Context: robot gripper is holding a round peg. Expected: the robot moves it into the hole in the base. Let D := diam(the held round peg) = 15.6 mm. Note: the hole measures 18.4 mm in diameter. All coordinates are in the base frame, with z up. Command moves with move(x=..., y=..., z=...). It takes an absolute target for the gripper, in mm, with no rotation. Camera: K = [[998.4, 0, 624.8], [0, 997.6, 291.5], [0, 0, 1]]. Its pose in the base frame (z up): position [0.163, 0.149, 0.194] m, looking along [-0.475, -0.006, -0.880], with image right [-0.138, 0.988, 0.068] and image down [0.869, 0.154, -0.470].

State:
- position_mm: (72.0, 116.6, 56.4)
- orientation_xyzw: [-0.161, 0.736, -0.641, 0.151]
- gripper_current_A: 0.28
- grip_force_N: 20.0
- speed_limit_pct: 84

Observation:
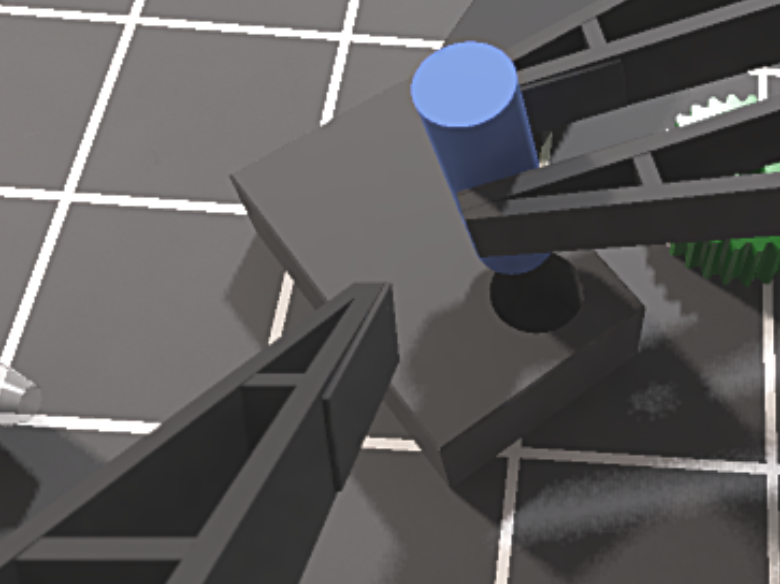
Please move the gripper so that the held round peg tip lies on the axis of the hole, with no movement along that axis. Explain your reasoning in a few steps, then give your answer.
Now at (72.0, 116.6, 56.4)
Move by (5.1, 5.0, 0.0)
x: 72.0 + 5.1 = 77.1
y: 116.6 + 5.0 = 121.6
z: 56.4 + 0.0 = 56.4
=> move(x=77.1, y=121.6, z=56.4)
